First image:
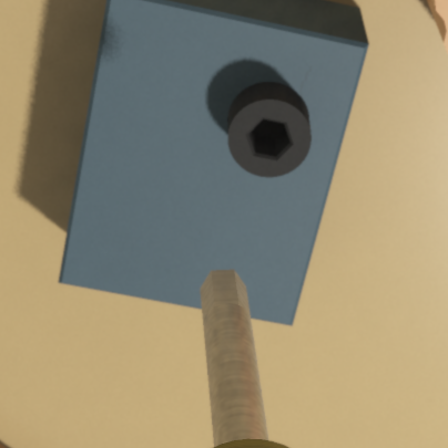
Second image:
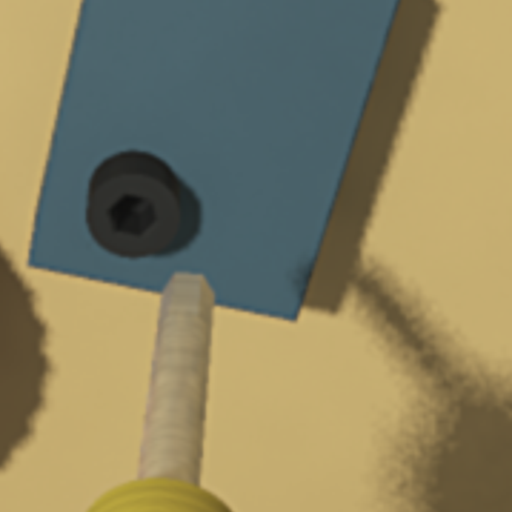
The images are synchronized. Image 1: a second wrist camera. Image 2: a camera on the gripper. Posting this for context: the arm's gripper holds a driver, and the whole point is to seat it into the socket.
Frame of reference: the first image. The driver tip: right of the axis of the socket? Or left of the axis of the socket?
Left
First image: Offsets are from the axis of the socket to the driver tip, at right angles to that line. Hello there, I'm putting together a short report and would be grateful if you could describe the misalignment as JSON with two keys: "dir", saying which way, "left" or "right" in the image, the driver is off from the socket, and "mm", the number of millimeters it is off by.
{"dir": "left", "mm": 7.0}
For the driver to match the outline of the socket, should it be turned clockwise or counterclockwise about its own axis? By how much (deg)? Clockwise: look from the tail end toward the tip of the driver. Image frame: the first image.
13 degrees clockwise
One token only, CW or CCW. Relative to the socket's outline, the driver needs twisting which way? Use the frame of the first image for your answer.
CW
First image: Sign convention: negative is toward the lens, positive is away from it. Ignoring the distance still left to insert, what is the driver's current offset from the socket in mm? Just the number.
6.9
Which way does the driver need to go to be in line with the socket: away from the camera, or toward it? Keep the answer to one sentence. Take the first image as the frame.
It needs to go toward the camera.
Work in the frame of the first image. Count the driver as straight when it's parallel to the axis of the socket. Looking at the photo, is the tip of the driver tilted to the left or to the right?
To the left.
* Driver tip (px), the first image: (222, 286)
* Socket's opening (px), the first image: (269, 139)
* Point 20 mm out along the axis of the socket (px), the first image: (272, 196)
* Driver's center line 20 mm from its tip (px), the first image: (232, 365)
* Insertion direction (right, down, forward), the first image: [-0.03, -0.51, 0.86]
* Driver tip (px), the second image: (188, 292)
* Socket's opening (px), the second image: (133, 216)
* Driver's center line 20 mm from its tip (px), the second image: (178, 387)
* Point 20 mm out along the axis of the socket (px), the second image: (129, 290)
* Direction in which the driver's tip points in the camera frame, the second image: [0.07, -0.52, 0.85]
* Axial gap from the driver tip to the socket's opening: 32.9 mm
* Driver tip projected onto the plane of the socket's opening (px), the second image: (185, 169)
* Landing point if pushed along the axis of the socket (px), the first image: (223, 182)
